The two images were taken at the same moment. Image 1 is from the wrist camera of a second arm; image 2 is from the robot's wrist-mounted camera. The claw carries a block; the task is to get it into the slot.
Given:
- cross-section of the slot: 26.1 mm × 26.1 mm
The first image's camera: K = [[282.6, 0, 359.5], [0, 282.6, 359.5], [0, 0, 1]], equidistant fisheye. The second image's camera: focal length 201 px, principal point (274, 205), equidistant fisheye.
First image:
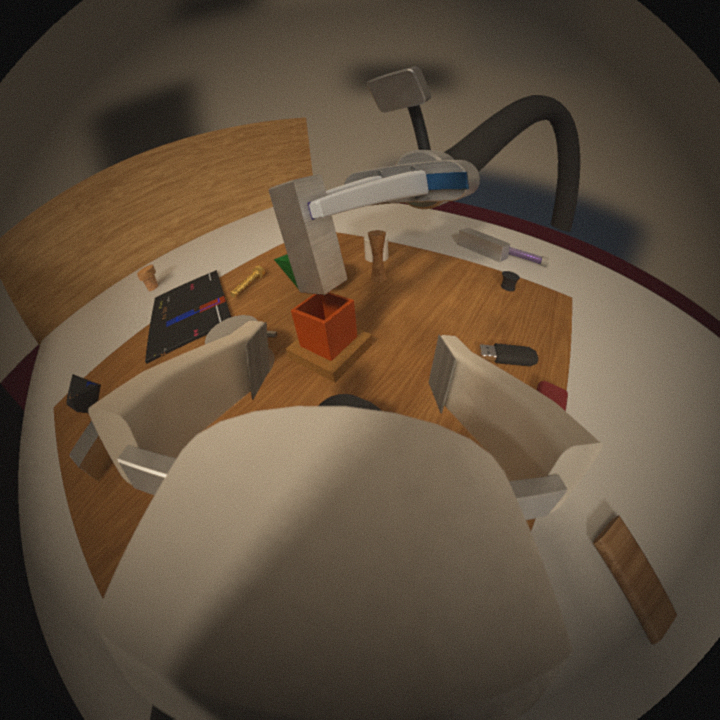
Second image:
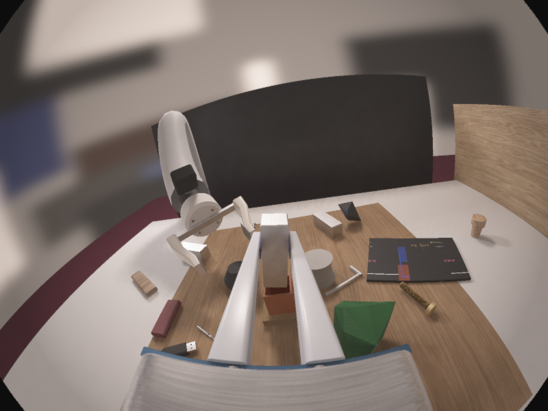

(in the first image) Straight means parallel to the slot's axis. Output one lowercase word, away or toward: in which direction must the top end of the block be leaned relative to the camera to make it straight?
toward

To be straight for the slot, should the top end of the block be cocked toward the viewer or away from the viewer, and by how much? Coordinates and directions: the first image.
Toward the viewer, 8.5°

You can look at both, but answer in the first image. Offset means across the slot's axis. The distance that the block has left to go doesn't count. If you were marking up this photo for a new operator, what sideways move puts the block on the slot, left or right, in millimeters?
Left, 3 mm
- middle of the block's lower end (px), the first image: (323, 286)
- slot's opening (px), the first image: (322, 304)
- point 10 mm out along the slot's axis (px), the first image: (320, 291)
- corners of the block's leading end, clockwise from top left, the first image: (302, 292), (322, 279), (345, 280), (324, 294)
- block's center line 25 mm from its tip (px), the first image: (313, 251)
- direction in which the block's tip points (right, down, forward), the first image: [0.20, 0.78, 0.59]
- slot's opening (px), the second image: (277, 285)
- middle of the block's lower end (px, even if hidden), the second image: (275, 280)
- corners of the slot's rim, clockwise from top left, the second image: (266, 278), (288, 275), (290, 292), (265, 295)
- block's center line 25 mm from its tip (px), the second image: (275, 261)
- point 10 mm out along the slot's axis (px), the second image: (275, 278)
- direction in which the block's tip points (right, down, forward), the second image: [0.01, 0.92, 0.39]
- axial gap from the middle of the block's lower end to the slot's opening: 12 mm
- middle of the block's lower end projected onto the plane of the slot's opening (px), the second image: (277, 287)
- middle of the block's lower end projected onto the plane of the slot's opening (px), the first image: (326, 301)
